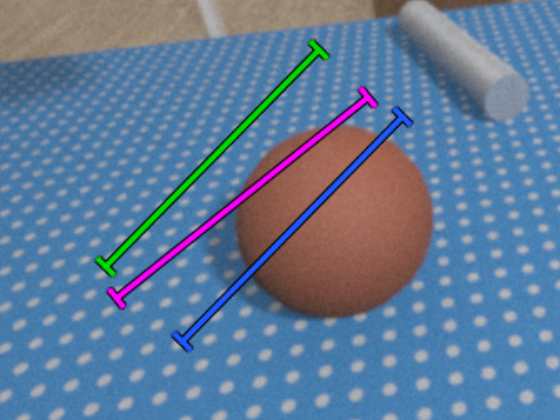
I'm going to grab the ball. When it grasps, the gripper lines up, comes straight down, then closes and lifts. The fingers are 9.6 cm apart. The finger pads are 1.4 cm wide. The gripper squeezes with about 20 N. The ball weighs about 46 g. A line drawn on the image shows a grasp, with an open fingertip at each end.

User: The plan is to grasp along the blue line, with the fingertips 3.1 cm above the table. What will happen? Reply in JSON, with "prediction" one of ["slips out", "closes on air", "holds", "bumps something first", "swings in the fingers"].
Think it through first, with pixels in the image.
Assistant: Open fingertips: (182, 341) and (402, 116)
Way in: clear.
The fingers overlap it by 2.1 cm from their tips.
Width at the pads: 5.0 cm
Once gripped, the pads press on it about 10° from head-on.
Weight: about 46 g
Center of mass: (338, 220), 0.5 cm horizontally from the middle of where it's gripped
The pads can hold that.
Answer: {"prediction": "holds"}
